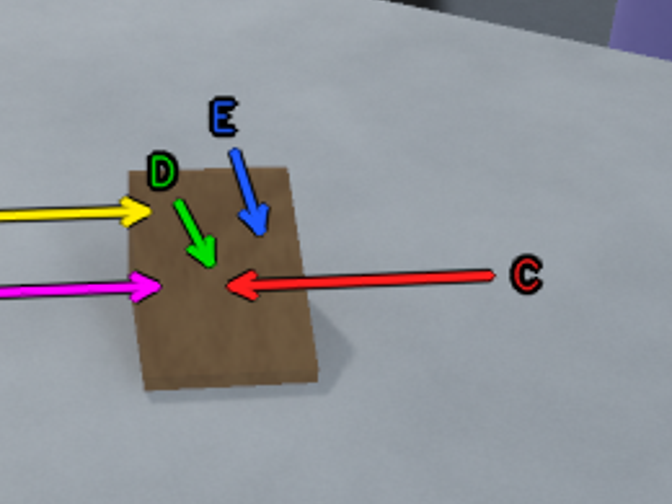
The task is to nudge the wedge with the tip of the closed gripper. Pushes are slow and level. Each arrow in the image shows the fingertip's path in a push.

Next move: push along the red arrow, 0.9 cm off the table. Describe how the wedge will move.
It slides, and turns clockwise by about 30° (seen from above).
